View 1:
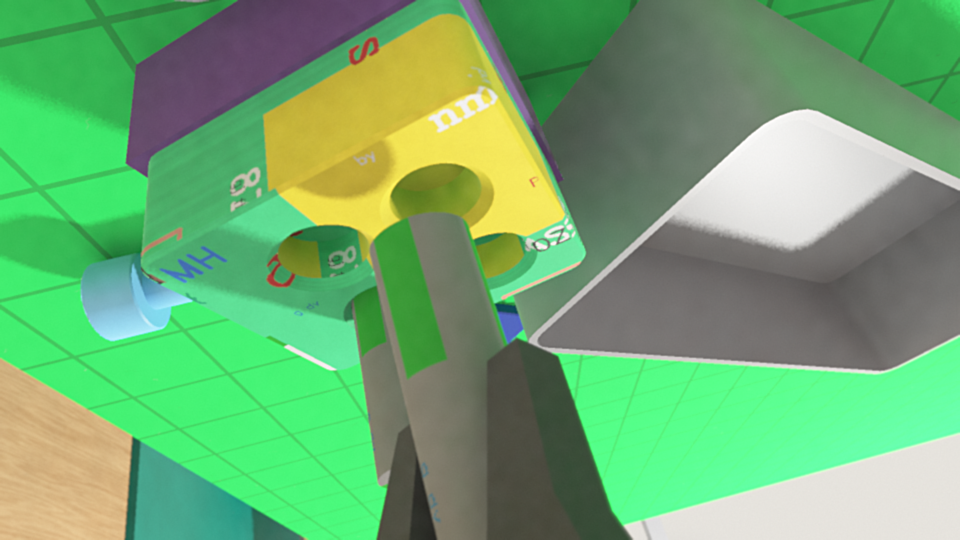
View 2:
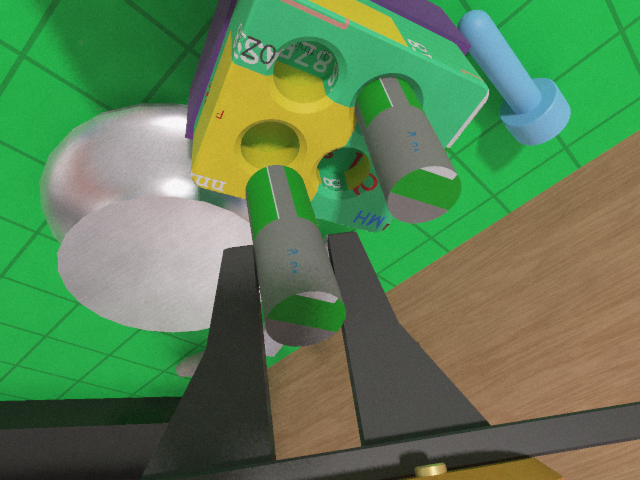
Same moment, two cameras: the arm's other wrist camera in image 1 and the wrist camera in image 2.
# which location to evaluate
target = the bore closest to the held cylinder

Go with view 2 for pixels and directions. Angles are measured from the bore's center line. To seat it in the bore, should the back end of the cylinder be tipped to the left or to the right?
left
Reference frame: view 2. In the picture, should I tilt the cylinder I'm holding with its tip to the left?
No
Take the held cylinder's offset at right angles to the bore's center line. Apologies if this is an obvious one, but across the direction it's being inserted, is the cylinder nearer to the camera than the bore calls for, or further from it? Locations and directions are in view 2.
further
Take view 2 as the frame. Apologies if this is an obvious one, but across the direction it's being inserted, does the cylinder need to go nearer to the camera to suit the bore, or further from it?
nearer
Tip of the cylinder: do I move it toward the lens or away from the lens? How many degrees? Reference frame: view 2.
Toward the lens, 6°
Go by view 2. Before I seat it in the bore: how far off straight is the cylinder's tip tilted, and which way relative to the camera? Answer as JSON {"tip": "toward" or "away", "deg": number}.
{"tip": "away", "deg": 6}
